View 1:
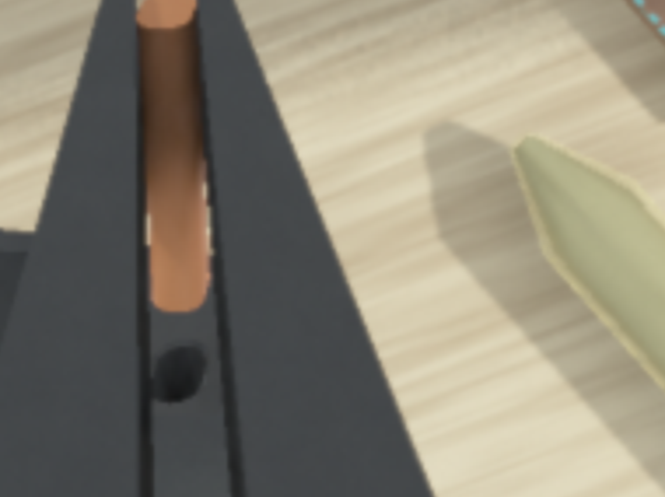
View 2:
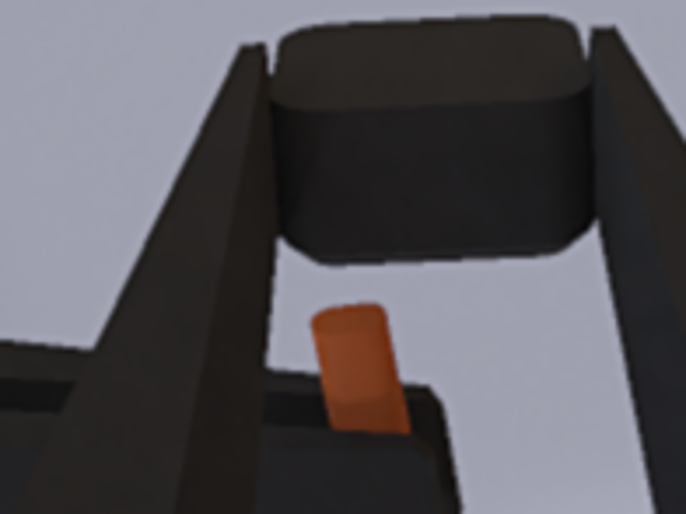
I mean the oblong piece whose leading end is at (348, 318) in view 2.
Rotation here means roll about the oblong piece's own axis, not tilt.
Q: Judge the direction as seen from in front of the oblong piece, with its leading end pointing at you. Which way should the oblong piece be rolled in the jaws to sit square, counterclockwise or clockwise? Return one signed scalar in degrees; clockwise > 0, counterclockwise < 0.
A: +11
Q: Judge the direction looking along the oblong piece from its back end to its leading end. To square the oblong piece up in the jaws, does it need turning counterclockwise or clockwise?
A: counterclockwise
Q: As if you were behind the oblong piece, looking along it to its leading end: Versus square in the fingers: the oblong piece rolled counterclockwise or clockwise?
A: clockwise
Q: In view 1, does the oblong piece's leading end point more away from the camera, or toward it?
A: away
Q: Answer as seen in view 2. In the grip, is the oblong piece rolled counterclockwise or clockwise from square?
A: counterclockwise
